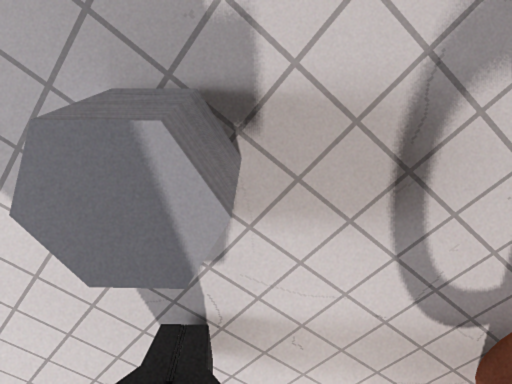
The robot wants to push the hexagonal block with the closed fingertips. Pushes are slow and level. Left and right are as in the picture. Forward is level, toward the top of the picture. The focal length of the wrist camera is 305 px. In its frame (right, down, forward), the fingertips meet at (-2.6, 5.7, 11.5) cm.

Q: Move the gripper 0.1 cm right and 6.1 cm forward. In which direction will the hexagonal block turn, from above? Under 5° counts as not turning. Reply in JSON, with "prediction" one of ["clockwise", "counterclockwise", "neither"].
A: {"prediction": "neither"}
